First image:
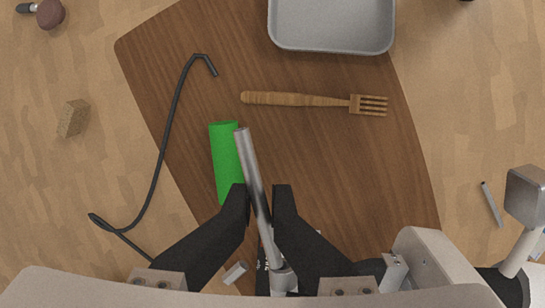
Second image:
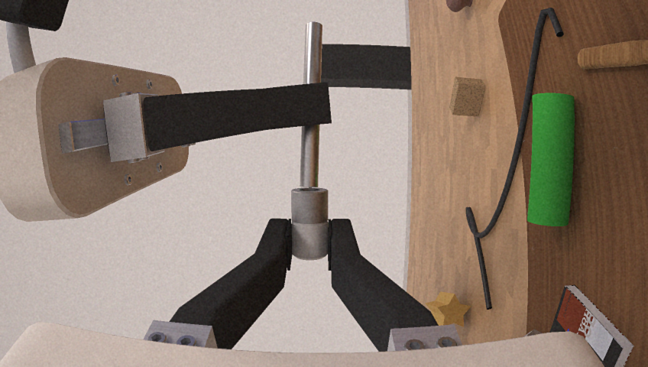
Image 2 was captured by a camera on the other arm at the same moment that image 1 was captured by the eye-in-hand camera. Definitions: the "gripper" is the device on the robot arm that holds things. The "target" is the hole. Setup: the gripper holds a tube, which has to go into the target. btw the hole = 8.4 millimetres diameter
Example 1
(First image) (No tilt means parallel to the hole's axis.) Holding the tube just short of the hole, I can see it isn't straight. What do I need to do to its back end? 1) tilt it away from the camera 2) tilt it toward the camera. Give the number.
2
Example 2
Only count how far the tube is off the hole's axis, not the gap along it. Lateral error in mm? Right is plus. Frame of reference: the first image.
-3.4 mm
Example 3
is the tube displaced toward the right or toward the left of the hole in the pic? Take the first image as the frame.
toward the left
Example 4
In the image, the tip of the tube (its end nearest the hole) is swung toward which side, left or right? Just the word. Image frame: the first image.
right
